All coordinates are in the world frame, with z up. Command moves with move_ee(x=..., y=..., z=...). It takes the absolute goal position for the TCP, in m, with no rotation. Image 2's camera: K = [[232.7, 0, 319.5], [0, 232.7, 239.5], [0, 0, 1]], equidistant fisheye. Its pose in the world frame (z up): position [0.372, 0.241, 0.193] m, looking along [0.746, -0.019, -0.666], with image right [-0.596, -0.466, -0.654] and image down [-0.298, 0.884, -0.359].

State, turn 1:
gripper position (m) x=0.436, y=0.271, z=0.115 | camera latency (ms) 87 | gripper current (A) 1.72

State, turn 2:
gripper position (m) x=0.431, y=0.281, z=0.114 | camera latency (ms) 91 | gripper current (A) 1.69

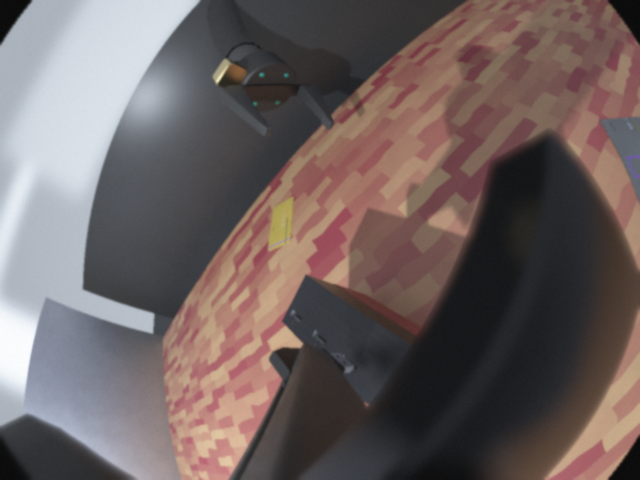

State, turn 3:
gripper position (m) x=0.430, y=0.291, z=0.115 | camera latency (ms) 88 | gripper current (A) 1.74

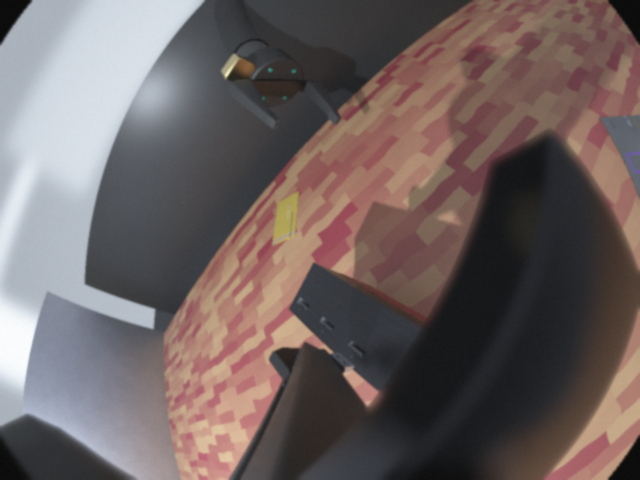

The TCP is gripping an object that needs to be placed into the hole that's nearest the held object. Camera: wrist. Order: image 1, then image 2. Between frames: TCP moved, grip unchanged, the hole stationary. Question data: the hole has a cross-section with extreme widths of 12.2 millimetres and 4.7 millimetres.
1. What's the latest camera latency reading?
88 ms
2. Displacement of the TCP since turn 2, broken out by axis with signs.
x=-0.001, y=0.010, z=0.001
